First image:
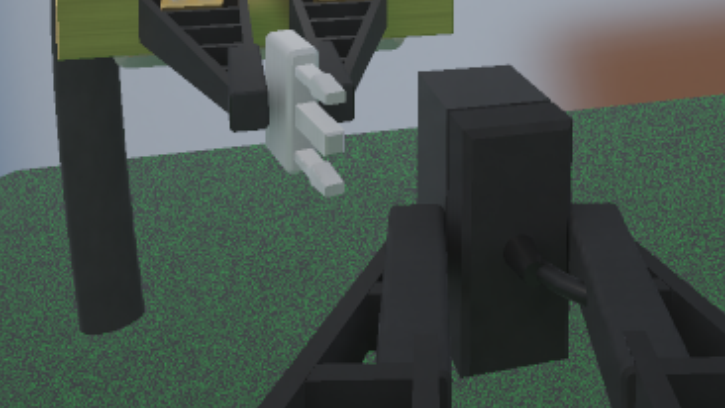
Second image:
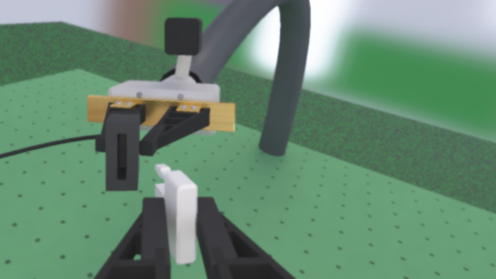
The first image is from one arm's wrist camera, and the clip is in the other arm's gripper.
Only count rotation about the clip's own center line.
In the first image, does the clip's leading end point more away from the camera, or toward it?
toward
